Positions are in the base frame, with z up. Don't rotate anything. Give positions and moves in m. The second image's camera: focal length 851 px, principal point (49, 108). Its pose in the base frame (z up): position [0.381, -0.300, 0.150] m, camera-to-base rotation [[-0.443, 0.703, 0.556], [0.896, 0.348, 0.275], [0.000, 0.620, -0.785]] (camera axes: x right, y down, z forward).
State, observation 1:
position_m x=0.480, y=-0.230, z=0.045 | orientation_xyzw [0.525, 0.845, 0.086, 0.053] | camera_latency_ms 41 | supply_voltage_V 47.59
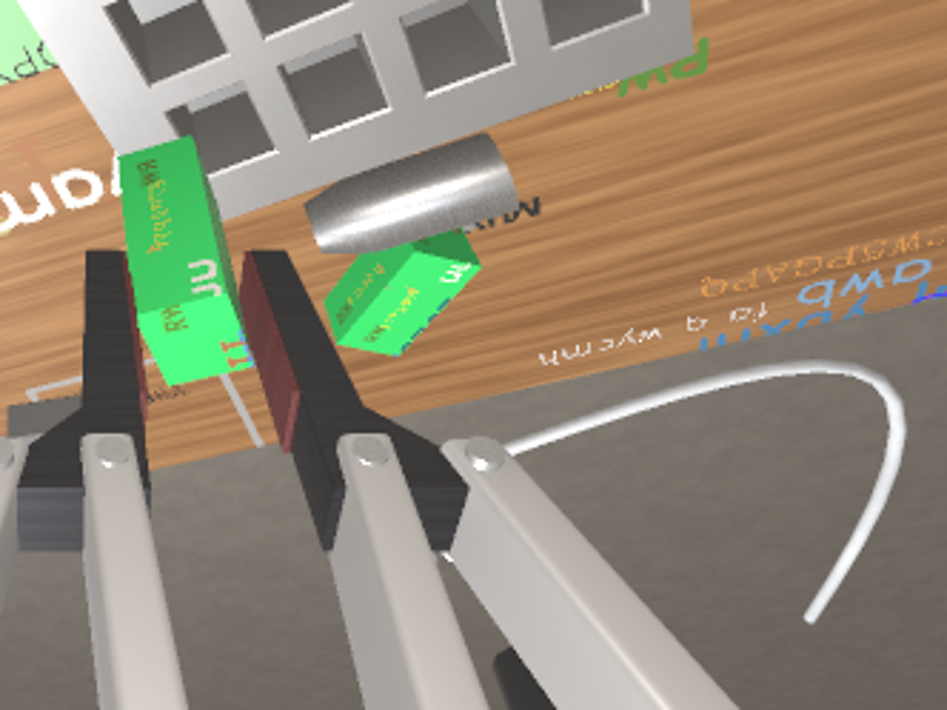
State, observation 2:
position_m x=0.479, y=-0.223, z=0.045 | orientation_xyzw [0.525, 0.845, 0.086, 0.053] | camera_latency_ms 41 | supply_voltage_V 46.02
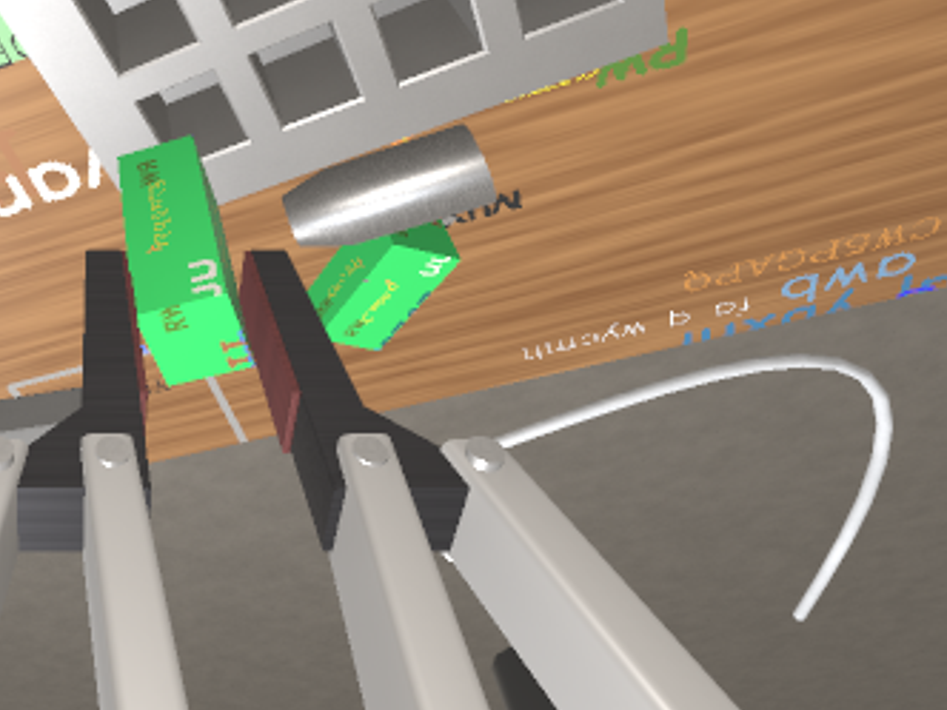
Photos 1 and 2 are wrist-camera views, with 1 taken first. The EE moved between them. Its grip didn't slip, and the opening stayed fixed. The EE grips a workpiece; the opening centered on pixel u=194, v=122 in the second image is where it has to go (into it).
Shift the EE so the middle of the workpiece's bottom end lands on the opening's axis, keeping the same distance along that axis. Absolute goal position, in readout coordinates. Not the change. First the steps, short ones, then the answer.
Now at x=0.479, y=-0.223, z=0.045
Move by x=-0.009, y=0.002, z=0.000
x: 0.479 - 0.009 = 0.470
y: -0.223 + 0.002 = -0.221
z: 0.045 + 0.000 = 0.045
=> x=0.470, y=-0.221, z=0.045
